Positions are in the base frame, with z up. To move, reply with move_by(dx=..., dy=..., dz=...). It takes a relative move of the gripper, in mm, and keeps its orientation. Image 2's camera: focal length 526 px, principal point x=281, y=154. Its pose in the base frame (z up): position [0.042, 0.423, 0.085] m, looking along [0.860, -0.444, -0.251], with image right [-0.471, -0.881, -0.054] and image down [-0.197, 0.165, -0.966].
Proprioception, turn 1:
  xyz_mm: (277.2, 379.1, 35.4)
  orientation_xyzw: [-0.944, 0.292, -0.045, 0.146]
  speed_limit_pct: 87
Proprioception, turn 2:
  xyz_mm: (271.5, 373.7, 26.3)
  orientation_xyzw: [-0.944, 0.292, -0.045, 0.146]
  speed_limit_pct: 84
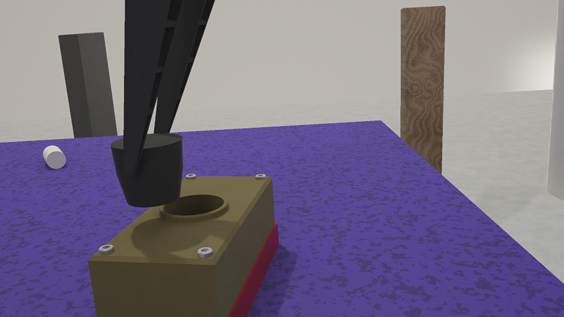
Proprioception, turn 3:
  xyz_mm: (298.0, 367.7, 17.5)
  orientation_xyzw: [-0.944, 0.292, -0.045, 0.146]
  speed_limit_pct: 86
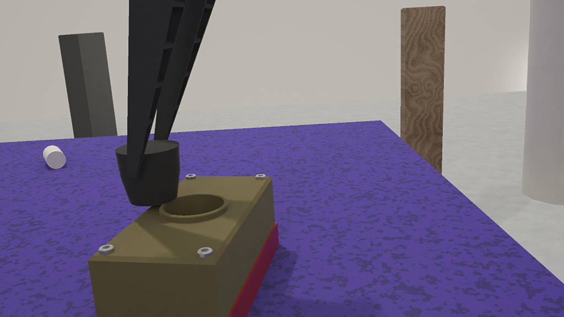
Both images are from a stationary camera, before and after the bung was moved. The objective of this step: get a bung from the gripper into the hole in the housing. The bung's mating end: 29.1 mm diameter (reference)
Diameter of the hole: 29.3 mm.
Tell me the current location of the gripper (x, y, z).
(298.0, 367.7, 17.5)
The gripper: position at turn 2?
(271.5, 373.7, 26.3)
